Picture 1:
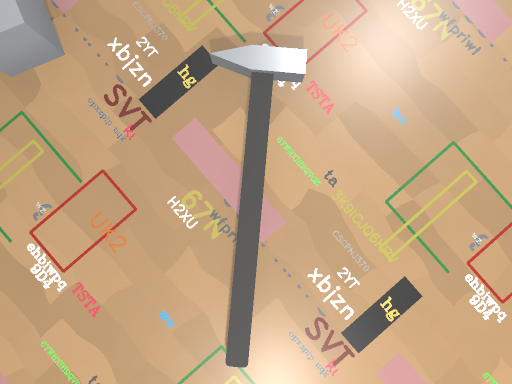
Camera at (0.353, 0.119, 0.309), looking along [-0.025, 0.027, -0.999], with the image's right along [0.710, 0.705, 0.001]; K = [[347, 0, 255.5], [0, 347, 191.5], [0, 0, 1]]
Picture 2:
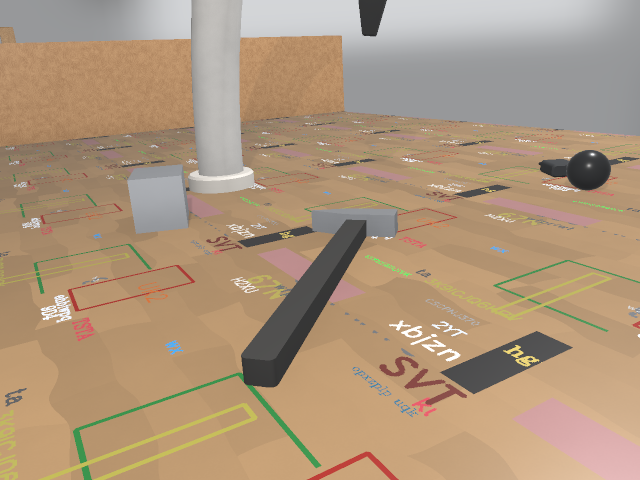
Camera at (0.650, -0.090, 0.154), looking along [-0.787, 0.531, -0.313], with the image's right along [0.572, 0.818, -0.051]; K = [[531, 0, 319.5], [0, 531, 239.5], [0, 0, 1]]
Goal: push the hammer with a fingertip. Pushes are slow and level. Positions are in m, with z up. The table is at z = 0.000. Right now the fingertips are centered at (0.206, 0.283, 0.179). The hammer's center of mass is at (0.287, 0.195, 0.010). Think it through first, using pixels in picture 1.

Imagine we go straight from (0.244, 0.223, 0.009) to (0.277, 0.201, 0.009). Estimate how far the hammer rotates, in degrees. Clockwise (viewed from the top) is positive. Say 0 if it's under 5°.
Center of mass: (264, 88)
Path: (251, 32) to (260, 76)
Looking along the push, its line passes 0.001 m right of the center of mass.
That leaves almost no lever to turn it.
Answer: 0
